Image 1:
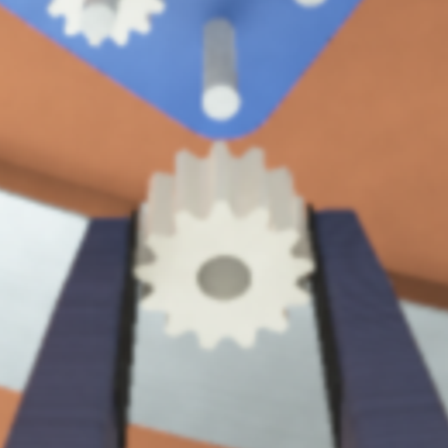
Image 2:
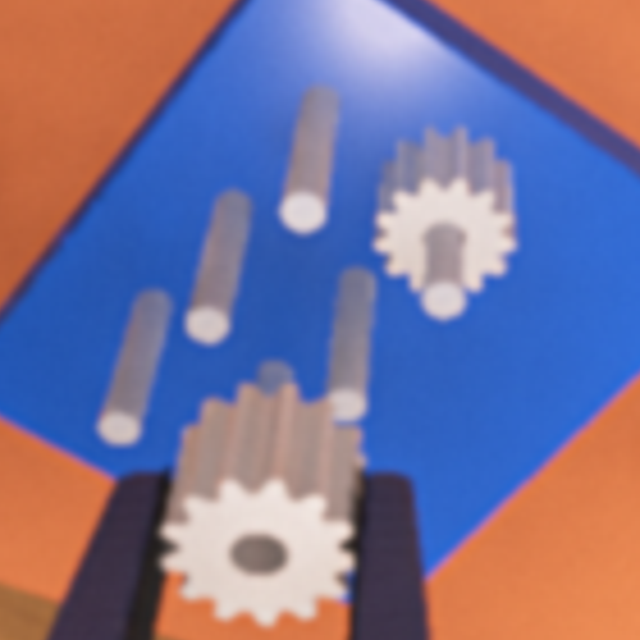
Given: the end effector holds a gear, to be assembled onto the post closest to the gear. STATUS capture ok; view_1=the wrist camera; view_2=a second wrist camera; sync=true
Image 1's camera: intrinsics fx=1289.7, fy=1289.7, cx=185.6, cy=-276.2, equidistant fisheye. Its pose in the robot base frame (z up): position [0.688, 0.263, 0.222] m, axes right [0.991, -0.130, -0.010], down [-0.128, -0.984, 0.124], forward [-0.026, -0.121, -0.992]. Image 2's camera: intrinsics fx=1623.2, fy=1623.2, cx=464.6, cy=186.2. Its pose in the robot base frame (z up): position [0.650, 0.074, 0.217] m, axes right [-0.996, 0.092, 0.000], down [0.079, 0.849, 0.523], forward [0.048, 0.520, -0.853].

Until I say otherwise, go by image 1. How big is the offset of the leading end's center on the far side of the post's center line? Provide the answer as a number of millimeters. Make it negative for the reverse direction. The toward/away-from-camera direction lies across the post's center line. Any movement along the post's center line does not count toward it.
-3.8

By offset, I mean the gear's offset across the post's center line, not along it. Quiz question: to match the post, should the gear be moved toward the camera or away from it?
Away from it

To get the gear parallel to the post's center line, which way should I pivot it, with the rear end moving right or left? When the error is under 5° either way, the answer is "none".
none
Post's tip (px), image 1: [220, 102]
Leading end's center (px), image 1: [222, 213]
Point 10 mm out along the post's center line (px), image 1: [221, 130]
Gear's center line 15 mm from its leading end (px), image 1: [224, 277]
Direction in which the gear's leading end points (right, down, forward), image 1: [0.01, -0.12, 0.99]
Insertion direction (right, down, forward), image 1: [0.01, -0.12, 0.99]
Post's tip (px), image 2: [303, 212]
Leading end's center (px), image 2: [274, 453]
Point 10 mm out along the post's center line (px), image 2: [296, 256]
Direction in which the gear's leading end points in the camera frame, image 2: [0.00, -0.52, 0.85]
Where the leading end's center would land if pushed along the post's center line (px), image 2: [307, 237]
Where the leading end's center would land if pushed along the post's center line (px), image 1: [217, 79]
